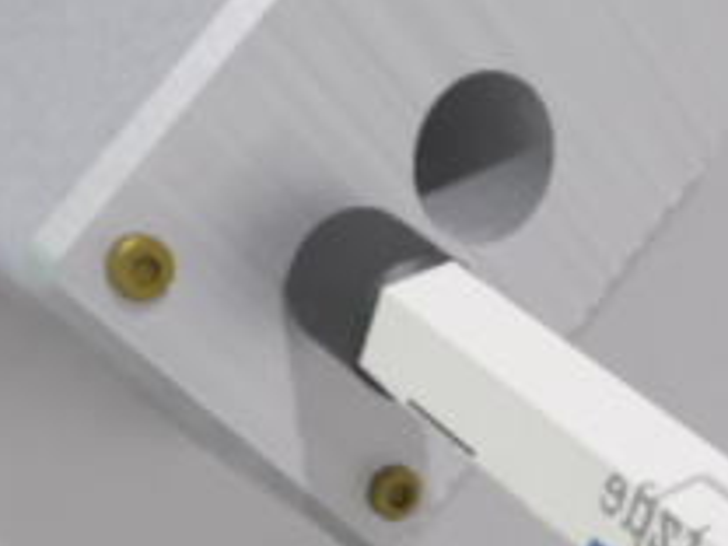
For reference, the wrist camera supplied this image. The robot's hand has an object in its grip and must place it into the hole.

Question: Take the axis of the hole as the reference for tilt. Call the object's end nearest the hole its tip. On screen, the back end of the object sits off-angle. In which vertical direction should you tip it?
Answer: Up
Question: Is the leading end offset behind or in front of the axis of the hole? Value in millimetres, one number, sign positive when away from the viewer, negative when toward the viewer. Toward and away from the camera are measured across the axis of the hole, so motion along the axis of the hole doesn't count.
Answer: -7
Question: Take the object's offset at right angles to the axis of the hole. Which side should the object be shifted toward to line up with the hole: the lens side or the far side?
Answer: the far side
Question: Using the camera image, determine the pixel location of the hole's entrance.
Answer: [485, 159]
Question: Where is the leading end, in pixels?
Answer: [348, 273]
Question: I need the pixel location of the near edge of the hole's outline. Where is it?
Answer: [420, 125]
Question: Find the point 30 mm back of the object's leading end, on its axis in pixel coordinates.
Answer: [593, 463]
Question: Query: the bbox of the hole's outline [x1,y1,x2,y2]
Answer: [412, 70, 554, 245]
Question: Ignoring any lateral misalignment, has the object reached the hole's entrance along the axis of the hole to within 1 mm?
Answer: Yes
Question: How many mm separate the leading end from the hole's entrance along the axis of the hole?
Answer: 1 mm
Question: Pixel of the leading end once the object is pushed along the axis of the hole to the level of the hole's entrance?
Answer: [344, 271]
